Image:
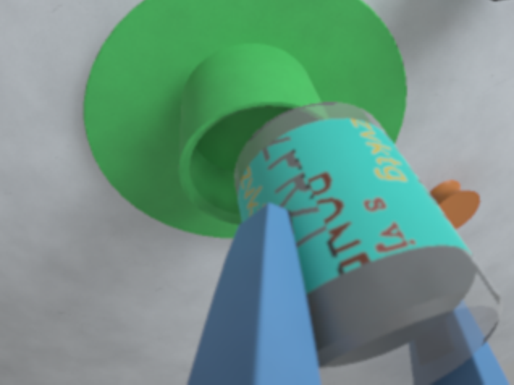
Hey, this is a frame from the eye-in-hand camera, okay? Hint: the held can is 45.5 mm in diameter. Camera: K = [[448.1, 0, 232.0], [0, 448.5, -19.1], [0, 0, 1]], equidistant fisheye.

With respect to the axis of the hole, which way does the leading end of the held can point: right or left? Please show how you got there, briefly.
Leading end at [311, 164]
50 mm back along its center line: [371, 302]
If it were straight, that would be at [361, 304]
The difference has a component of 9.9 px right
At about 4.79 px/mm, that's 9.9 / 4.79 = 2.1 mm
Its tail end leans asin(2.1 / 50) = 2° that way, so its leading end points left
So: Left
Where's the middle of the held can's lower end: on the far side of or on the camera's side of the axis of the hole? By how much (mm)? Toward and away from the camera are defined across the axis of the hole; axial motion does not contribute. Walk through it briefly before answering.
Leading end at [311, 164], hole at [262, 170]
Gap along the axis ≈ 12.7 mm
Pushed straight in, it lands at [302, 139]
Its miss has a component of 18.9 px towards the camera
Scale that way ≈ 2.35 px/mm
Offset = 18.9 / 2.35 = 8.0 mm
So: 8.0 mm to the camera's side
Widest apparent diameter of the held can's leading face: 142 px
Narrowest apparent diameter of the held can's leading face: 101 px
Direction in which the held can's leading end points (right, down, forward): [-0.12, -0.27, 0.95]
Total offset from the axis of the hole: 17.1 mm
